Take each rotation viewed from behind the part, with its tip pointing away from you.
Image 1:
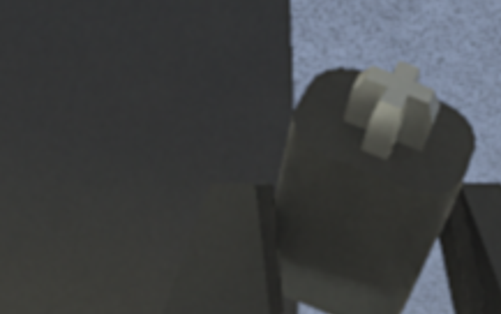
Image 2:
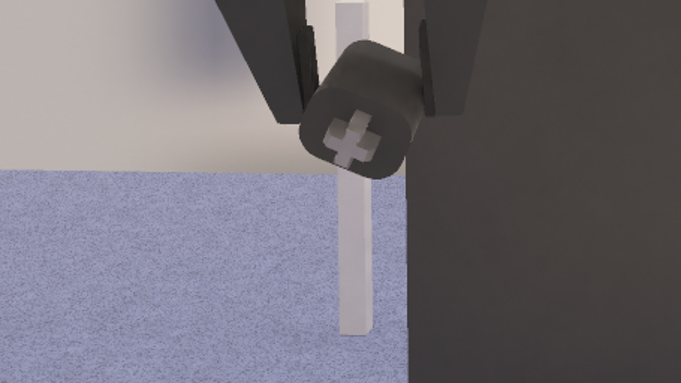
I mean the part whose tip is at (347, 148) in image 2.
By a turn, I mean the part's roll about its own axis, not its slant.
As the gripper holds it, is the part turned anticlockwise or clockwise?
Anticlockwise
